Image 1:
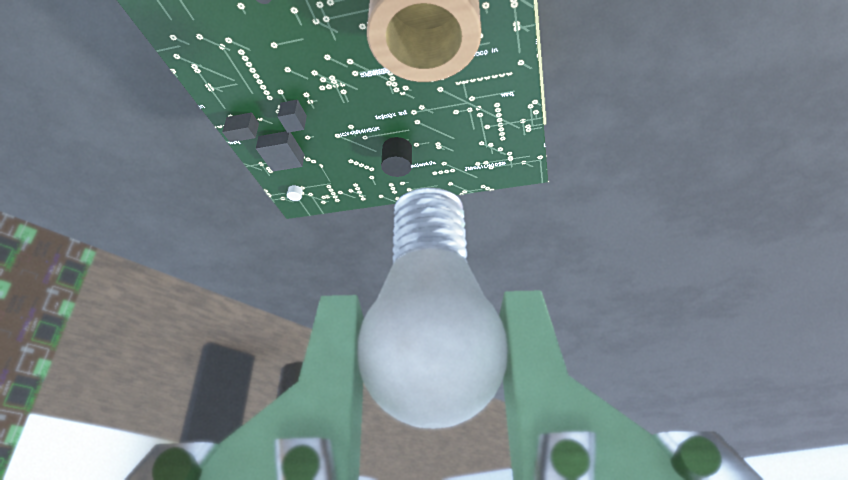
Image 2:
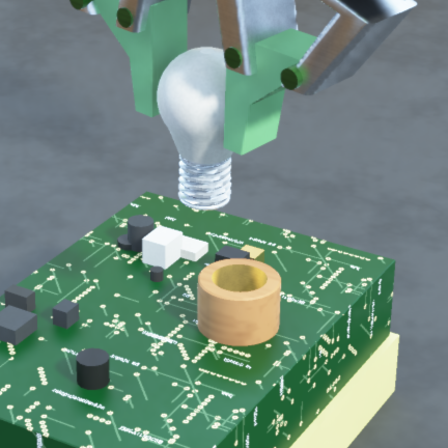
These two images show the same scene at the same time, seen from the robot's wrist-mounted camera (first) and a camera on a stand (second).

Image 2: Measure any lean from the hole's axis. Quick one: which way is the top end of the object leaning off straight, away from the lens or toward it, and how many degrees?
Toward the lens, 2°
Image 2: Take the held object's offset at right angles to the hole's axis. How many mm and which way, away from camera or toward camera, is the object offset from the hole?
10.9 mm toward the camera.
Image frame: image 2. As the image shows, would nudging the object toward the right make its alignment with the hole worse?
No
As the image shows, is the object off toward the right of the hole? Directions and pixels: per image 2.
No
